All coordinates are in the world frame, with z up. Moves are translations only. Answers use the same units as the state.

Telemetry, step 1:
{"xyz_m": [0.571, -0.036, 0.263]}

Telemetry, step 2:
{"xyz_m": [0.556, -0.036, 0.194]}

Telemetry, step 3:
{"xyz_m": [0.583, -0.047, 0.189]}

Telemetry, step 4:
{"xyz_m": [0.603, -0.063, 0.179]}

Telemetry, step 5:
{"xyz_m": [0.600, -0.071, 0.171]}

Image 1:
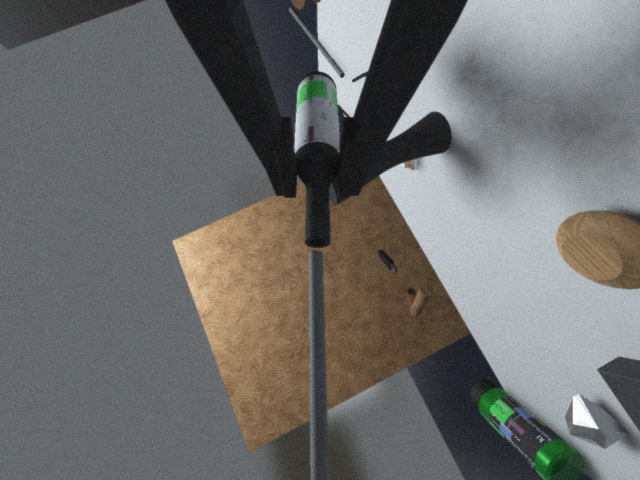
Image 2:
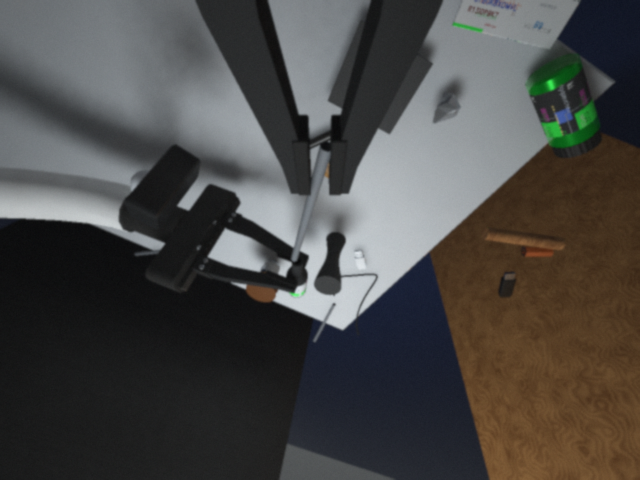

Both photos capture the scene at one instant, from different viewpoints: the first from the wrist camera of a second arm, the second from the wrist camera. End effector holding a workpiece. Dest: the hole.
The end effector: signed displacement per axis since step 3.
[0.017, -0.024, -0.018]
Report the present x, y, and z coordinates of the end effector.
[0.600, -0.071, 0.171]
